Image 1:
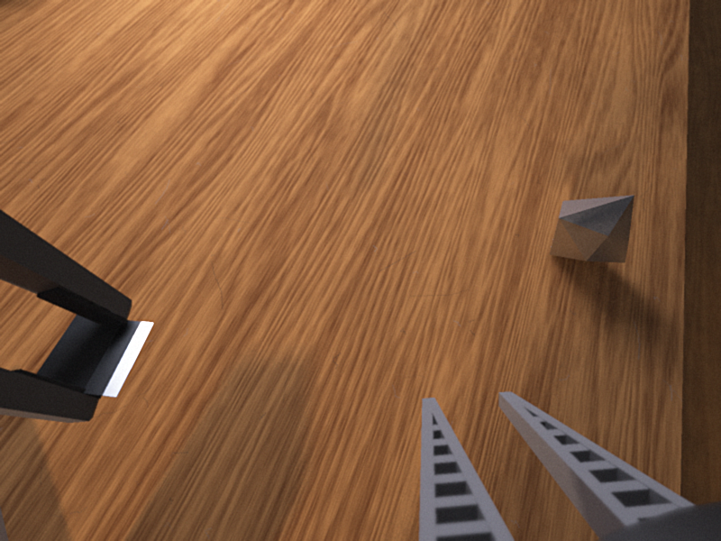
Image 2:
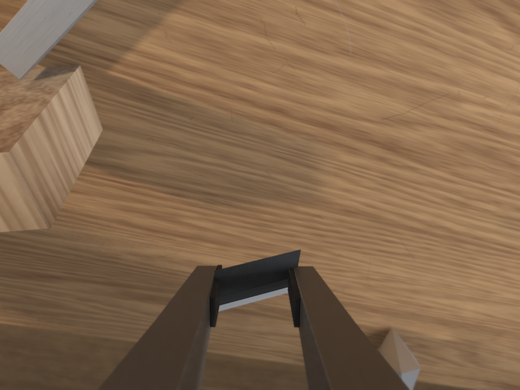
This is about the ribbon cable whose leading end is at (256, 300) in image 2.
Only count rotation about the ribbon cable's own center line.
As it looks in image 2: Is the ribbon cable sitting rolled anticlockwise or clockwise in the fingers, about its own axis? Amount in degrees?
Anticlockwise, 17°
